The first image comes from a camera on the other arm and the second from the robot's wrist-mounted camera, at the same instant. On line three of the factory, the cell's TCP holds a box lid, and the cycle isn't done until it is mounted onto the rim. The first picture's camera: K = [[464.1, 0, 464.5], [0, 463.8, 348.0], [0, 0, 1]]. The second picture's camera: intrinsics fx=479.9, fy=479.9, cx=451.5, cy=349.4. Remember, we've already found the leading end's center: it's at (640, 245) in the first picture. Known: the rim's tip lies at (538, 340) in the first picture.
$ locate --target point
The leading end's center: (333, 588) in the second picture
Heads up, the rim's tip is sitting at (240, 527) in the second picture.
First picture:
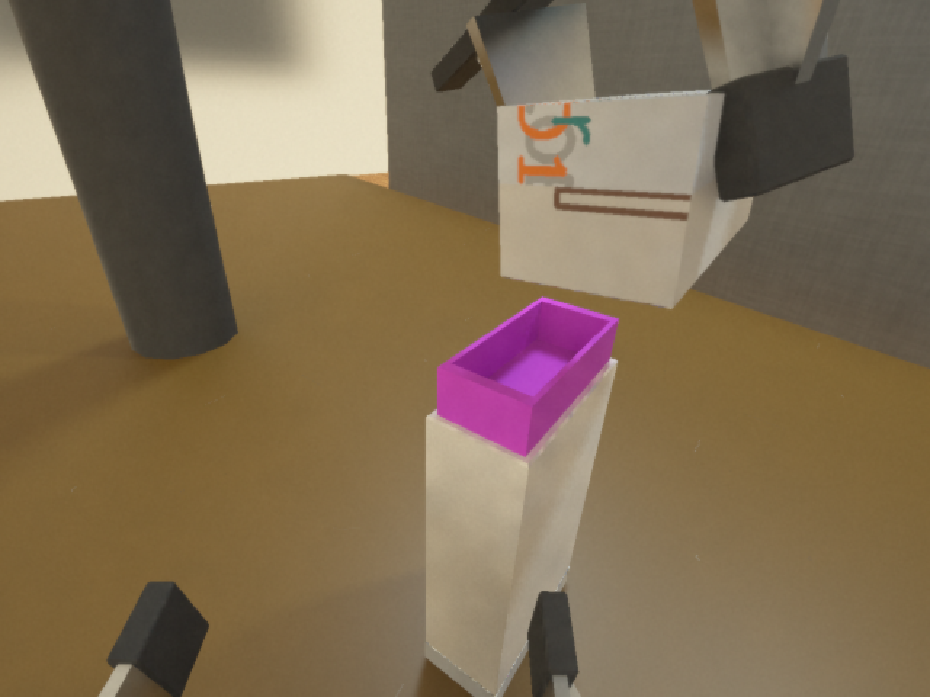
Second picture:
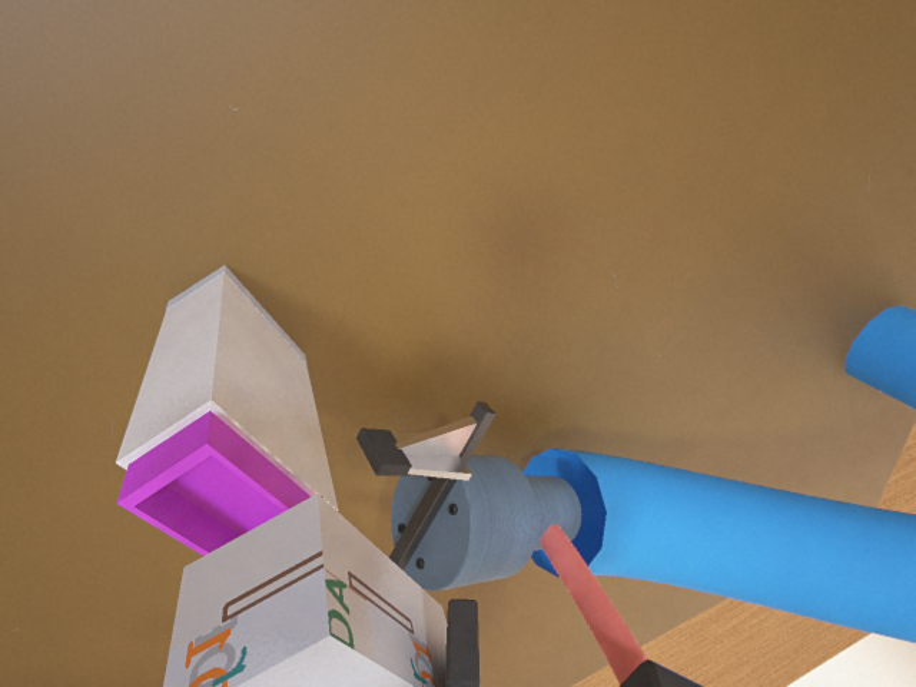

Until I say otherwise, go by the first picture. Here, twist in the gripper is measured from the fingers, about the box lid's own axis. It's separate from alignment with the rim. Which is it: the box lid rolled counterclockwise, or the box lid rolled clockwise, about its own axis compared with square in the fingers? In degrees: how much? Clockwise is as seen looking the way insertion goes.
26° counterclockwise
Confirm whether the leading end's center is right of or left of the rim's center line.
Right
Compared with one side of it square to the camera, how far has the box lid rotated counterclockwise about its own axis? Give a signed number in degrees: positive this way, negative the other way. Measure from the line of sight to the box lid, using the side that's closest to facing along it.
-17
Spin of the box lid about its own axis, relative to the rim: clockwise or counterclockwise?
Clockwise
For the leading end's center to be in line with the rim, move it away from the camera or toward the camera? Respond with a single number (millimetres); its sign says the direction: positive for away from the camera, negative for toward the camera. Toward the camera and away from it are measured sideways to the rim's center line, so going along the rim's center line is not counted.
11
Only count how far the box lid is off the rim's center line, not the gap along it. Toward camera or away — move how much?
11 mm away from the camera.
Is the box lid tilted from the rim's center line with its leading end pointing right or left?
Right
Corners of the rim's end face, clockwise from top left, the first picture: (437, 367), (542, 296), (619, 318), (532, 406)
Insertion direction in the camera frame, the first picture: [-0.04, 0.87, 0.49]
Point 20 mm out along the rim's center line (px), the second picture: (240, 594)
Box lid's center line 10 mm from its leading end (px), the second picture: (338, 635)
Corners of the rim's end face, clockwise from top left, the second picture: (116, 503), (206, 443), (336, 546), (267, 594)
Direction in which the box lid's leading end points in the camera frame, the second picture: [-0.29, -0.54, 0.79]
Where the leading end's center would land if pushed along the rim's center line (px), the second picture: (316, 491)
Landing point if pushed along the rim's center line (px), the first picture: (610, 375)
